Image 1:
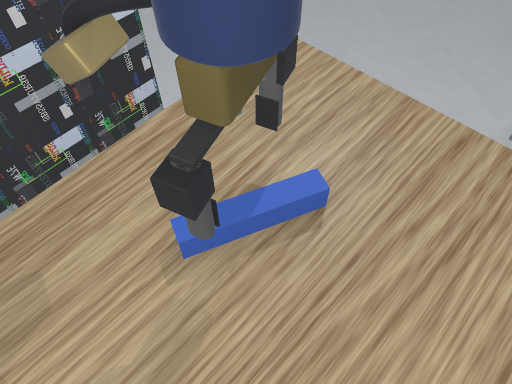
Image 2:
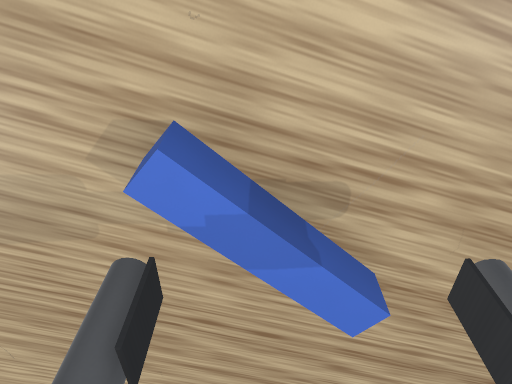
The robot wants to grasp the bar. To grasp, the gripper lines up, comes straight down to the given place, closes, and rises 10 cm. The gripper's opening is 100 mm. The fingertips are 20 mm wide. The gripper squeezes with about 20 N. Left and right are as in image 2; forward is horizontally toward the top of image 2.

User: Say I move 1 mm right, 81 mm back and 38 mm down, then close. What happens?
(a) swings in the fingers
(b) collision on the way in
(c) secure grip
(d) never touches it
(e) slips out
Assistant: d

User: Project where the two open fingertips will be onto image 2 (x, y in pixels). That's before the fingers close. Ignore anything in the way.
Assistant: (200, 328) and (379, 329)

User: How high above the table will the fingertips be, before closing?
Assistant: 12 mm

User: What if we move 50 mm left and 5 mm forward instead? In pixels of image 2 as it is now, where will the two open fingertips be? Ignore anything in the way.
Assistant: (8, 266) and (309, 267)

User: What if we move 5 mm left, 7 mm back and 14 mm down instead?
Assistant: (158, 262) and (418, 263)

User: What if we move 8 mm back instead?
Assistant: (162, 292) and (448, 294)

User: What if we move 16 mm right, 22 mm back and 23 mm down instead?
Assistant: (217, 274) and (451, 275)

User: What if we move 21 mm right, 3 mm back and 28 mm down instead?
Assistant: (227, 232) and (471, 233)

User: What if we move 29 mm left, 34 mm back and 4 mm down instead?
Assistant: (102, 328) and (350, 329)

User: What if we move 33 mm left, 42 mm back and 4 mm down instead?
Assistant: (98, 340) and (338, 341)
